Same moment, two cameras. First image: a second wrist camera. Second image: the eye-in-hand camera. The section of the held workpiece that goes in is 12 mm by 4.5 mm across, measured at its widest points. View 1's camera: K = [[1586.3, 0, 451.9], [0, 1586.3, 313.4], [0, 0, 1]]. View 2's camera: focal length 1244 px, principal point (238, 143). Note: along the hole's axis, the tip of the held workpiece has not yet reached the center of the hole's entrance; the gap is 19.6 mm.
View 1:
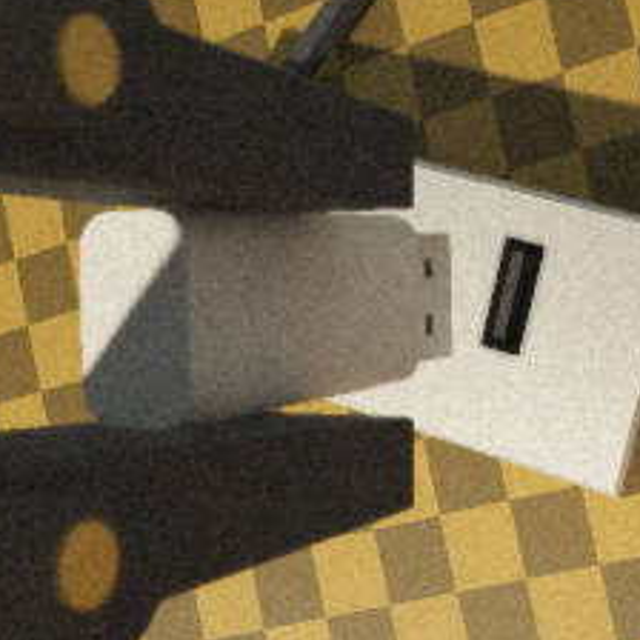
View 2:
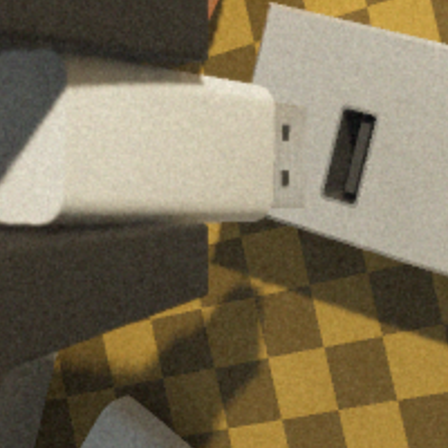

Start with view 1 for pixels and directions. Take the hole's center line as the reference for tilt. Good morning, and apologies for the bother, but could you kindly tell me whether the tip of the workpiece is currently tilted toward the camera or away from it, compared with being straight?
Away
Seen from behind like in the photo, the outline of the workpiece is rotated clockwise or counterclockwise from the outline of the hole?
counterclockwise
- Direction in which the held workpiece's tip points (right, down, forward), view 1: [0.39, -0.05, 0.92]
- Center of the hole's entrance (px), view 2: (349, 156)
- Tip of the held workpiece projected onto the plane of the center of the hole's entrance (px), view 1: (513, 296)
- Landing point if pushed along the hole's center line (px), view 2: (348, 155)
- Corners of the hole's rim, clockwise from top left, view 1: (506, 235), (546, 246), (518, 357), (479, 345)
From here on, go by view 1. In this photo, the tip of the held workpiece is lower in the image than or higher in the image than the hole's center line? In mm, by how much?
0.1 mm lower
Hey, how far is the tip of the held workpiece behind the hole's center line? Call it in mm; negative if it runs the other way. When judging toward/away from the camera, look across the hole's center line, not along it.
-0.1
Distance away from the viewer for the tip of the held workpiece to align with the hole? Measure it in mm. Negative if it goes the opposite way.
0.1
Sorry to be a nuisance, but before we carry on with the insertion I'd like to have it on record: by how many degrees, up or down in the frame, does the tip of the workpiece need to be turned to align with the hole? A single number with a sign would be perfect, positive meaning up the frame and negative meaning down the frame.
-2.6°
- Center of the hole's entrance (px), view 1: (512, 296)
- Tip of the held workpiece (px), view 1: (431, 294)
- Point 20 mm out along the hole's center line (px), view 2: (289, 157)
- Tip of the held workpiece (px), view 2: (290, 157)
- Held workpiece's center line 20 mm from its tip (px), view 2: (205, 150)
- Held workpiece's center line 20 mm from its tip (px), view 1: (336, 302)
